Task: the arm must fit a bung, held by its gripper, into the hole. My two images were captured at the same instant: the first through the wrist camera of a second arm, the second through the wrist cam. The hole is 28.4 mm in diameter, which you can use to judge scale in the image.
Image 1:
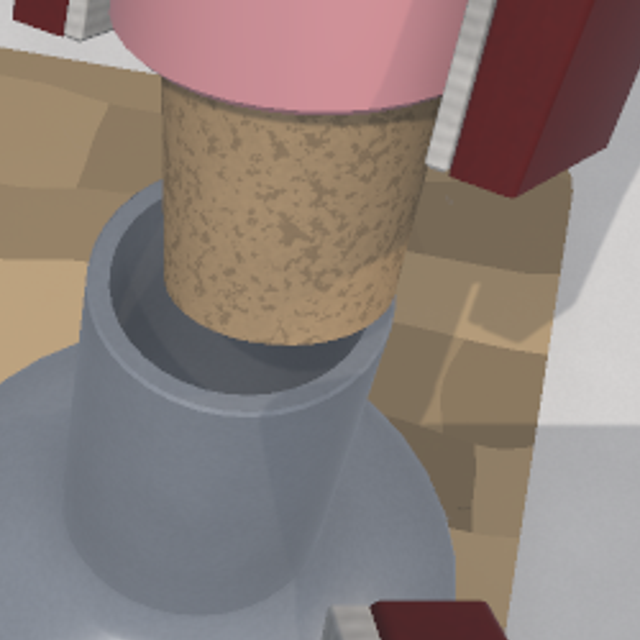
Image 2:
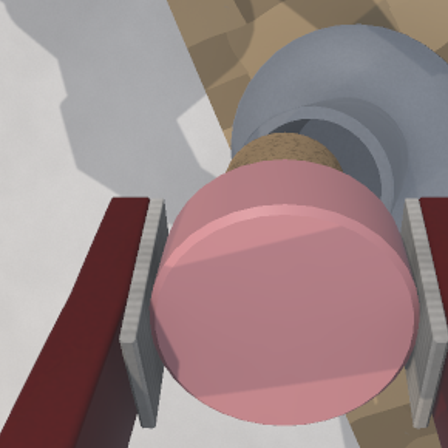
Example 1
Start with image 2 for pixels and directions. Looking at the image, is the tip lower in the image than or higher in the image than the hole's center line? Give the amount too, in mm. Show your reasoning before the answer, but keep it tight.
Tip at (284, 190), hole at (311, 188)
Gap along the axis ≈ 5.4 mm
Pushed straight in, it lands at (290, 185)
Its miss has a component of 2.2 px toward the top of the picture
Scale that way ≈ 4.88 px/mm
Offset = 2.2 / 4.88 = 0.5 mm
Final answer: Higher, 0.5 mm
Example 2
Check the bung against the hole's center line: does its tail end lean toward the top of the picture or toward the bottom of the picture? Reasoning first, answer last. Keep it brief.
Tip at (284, 190)
30 mm back along its center line: (284, 269)
If it were straight, that would be at (240, 221)
The difference has a component of 48.5 px toward the bottom of the picture
At about 6.15 px/mm, that's 48.5 / 6.15 = 7.9 mm
Its tail end leans asin(7.9 / 30) = 15° that way, so its tip points toward the top of the picture
Final answer: Down
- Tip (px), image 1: (278, 277)
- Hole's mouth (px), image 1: (240, 284)
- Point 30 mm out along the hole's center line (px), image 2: (275, 218)
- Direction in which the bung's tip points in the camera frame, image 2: [0.00, -0.46, 0.89]
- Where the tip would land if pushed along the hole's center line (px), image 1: (271, 307)
